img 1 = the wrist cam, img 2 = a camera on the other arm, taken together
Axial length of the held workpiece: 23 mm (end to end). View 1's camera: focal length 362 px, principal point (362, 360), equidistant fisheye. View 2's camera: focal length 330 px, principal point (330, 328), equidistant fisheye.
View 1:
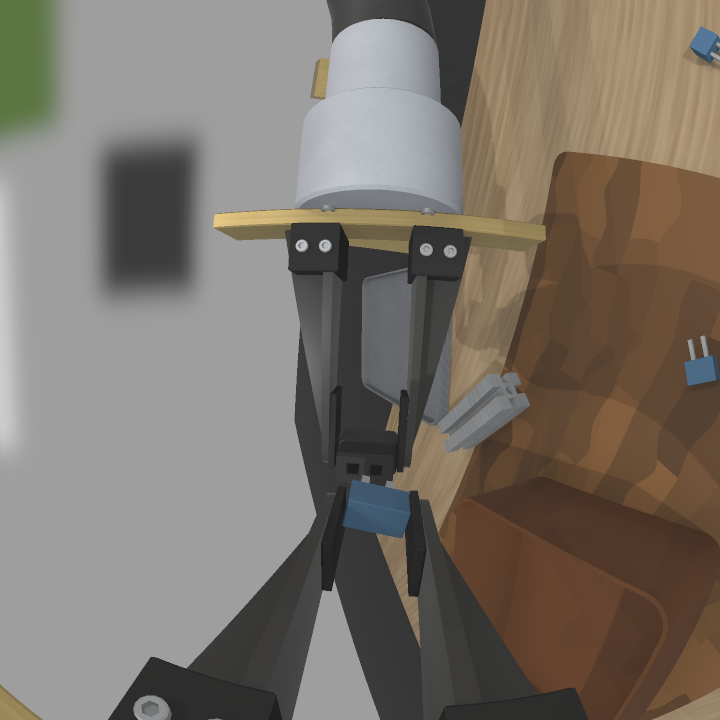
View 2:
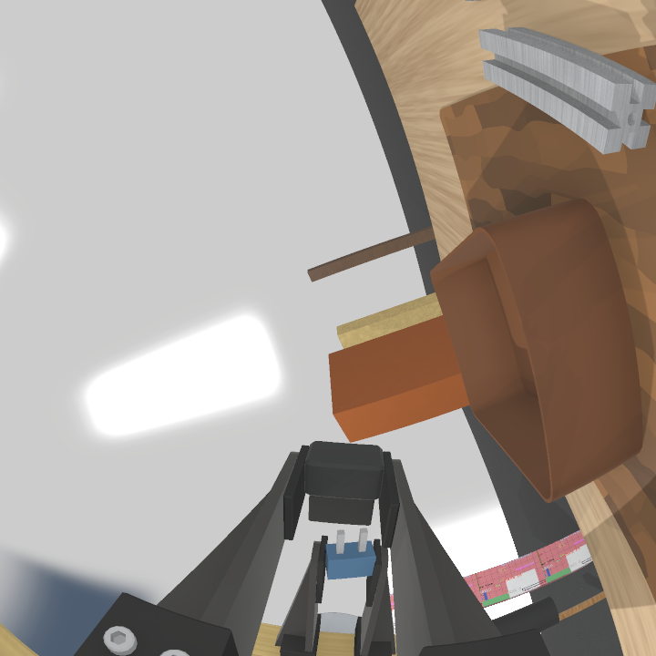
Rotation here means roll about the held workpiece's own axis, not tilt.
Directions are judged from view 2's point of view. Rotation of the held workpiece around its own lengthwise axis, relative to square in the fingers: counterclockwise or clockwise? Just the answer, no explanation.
Counterclockwise
